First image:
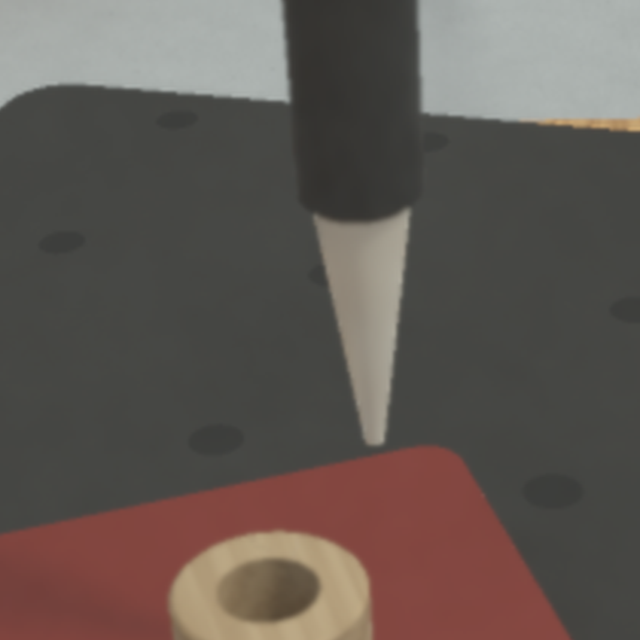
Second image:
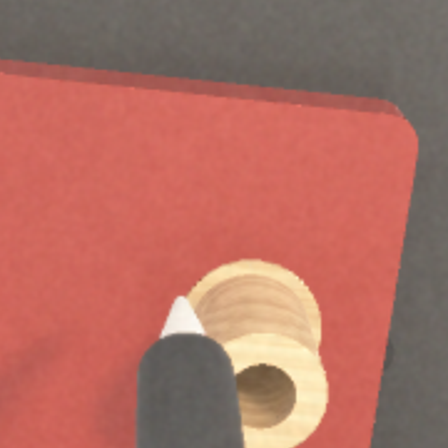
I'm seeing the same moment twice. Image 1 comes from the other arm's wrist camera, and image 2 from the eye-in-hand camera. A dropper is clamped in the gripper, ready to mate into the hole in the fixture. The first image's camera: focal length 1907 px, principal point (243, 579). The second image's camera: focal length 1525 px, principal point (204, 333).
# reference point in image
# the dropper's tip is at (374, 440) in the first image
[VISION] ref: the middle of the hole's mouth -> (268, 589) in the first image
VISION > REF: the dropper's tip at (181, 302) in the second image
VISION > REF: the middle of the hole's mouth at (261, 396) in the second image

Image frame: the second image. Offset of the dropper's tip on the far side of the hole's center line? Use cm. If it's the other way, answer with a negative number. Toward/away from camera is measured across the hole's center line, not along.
-1.75

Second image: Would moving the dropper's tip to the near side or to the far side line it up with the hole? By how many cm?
far side, 1.75 cm

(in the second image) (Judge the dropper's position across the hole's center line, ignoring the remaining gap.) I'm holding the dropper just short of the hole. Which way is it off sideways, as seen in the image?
Left.
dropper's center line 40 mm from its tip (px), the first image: (353, 59)
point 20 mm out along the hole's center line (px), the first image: (250, 413)
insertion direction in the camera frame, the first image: [0.09, 0.79, 0.61]
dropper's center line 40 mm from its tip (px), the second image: (188, 419)
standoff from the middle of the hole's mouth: 0.52 cm
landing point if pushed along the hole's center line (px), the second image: (180, 290)
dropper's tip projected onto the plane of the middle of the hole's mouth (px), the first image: (377, 482)
